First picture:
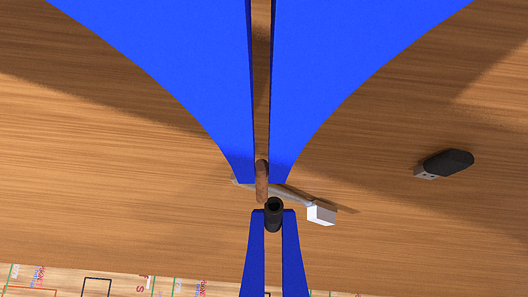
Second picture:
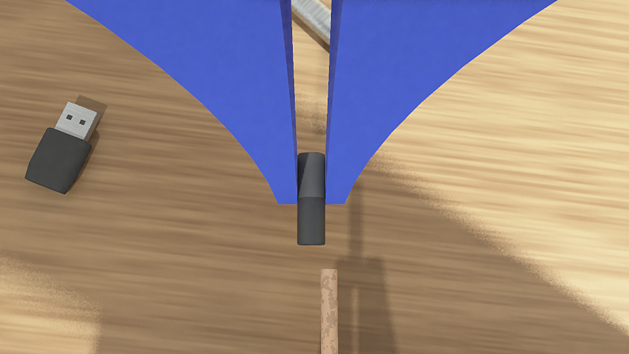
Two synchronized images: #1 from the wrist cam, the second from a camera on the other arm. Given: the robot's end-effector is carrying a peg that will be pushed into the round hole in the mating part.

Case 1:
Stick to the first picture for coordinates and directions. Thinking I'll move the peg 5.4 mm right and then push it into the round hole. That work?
Yes. It's already straight, so go ahead.
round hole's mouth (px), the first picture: (274, 205)
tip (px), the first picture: (261, 198)
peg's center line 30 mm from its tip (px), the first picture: (261, 170)
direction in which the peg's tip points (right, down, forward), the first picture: [0.00, 0.44, 0.90]
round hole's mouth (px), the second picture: (311, 244)
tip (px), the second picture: (328, 269)
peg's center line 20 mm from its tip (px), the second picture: (329, 337)
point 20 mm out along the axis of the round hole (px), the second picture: (311, 312)
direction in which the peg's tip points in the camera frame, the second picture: [0.00, -0.98, 0.17]
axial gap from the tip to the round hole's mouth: 7.2 mm
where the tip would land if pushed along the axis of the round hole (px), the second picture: (328, 245)
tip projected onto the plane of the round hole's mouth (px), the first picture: (261, 204)
